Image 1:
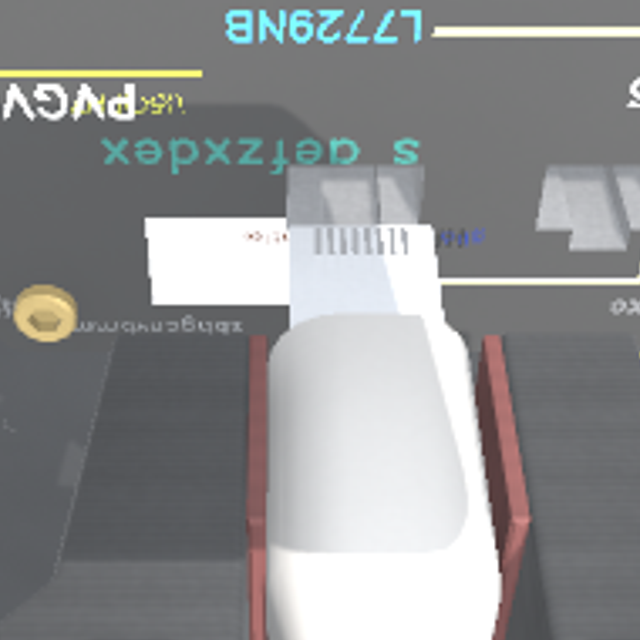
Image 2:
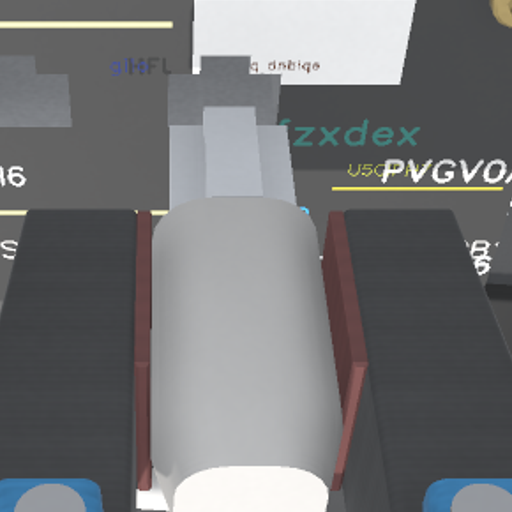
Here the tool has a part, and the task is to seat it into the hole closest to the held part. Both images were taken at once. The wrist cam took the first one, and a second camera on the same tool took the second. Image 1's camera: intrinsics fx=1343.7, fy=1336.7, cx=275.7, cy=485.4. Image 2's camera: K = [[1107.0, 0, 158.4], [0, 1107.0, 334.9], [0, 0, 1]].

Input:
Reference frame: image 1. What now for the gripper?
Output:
It's lined up and straight, so guide it straight in.
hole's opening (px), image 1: (354, 197)
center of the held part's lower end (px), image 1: (358, 256)
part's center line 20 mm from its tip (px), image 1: (369, 426)
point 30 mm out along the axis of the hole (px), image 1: (370, 443)
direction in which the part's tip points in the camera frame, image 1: [0.00, -0.74, 0.67]
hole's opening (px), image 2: (223, 100)
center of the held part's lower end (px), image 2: (226, 149)
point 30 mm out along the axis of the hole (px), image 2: (236, 304)
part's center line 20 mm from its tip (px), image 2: (235, 290)
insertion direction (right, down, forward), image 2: [0.00, -0.74, 0.67]
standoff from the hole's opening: 8 mm
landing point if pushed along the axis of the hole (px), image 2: (223, 101)
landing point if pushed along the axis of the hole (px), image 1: (354, 197)
